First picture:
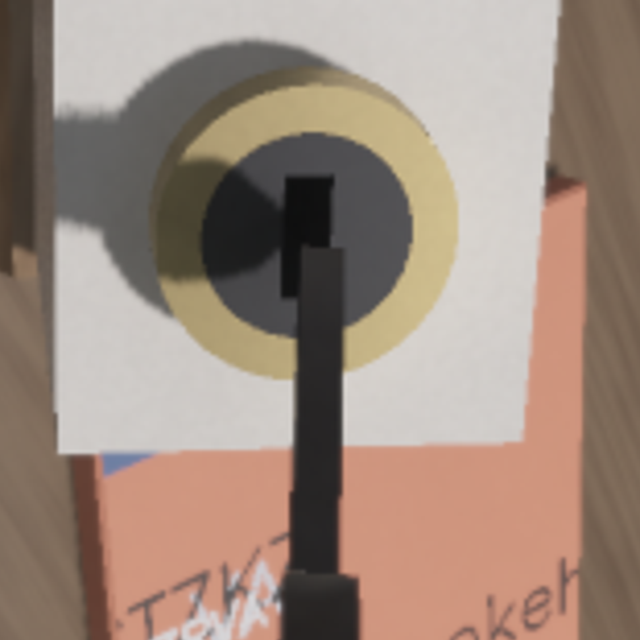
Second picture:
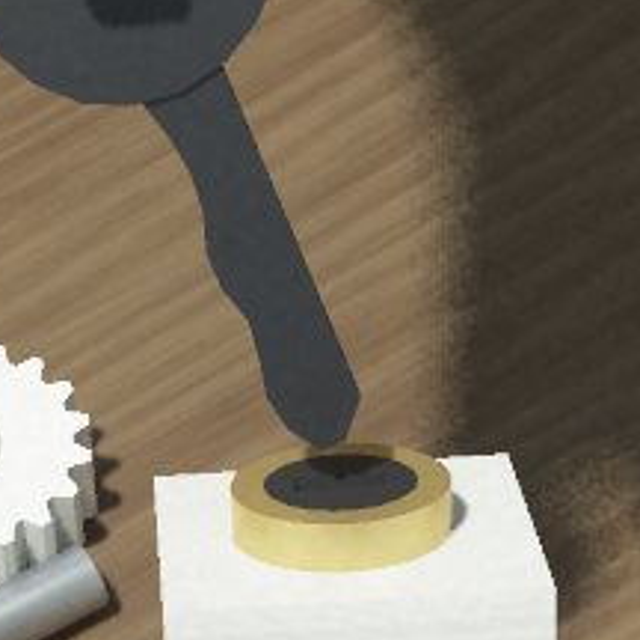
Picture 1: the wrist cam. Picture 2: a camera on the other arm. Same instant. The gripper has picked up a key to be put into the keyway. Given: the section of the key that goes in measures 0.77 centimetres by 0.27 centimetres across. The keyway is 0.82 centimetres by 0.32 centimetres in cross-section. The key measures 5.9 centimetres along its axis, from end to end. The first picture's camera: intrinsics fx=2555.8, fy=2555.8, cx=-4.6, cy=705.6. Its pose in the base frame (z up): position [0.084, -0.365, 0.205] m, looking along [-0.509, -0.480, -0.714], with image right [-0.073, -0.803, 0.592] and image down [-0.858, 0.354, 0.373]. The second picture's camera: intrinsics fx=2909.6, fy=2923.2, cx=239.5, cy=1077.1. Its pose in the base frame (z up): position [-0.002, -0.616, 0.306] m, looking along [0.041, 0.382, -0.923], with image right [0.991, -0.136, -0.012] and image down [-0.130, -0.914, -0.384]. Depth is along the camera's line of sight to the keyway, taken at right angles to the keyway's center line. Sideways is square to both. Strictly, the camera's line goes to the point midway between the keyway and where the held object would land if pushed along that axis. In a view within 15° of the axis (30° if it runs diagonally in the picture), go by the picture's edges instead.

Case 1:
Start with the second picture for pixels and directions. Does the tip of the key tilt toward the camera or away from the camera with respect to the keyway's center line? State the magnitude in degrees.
Toward, 6°
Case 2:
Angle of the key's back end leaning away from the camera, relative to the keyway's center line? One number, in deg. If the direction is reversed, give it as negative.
6
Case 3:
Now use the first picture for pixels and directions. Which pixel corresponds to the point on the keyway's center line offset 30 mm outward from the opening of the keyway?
(376, 411)
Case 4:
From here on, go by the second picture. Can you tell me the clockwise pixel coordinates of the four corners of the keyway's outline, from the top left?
(293, 478), (385, 472), (388, 485), (295, 491)
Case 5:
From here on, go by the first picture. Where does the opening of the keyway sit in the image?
(306, 237)
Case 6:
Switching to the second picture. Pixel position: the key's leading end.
(332, 442)
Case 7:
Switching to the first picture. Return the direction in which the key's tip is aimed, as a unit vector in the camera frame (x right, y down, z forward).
[0.10, -0.75, 0.65]
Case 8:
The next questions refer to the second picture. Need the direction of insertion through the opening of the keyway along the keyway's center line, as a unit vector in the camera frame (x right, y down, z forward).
[0.05, 0.84, 0.53]
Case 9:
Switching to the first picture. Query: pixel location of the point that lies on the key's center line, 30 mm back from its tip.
(311, 611)
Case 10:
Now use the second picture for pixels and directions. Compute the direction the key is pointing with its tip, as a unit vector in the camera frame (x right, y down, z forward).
[0.40, 0.83, 0.40]
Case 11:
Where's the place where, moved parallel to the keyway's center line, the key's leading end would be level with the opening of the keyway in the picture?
(334, 484)
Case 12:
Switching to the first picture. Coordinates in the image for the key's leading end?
(320, 265)
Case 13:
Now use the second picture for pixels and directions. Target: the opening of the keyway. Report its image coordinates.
(340, 482)
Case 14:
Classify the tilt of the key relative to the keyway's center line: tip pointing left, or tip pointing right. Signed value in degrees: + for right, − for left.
21
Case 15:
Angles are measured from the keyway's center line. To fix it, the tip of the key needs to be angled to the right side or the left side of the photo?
It needs to be angled to the left side.
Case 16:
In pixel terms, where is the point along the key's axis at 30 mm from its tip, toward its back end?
(192, 115)
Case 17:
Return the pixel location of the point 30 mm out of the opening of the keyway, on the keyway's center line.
(329, 137)
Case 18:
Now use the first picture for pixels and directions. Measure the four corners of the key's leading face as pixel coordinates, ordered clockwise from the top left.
(300, 250), (343, 251), (340, 280), (298, 278)
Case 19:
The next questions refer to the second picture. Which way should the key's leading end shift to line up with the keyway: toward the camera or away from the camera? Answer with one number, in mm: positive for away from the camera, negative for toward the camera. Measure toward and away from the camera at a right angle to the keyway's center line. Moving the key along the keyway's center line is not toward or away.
0.5
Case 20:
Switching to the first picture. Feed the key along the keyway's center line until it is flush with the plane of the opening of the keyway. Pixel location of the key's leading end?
(312, 246)
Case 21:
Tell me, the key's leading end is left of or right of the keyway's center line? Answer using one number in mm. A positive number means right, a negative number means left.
0.2
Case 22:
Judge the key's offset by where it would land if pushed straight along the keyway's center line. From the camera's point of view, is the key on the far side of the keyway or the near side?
The far side
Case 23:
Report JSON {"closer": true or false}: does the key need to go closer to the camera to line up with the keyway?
{"closer": true}
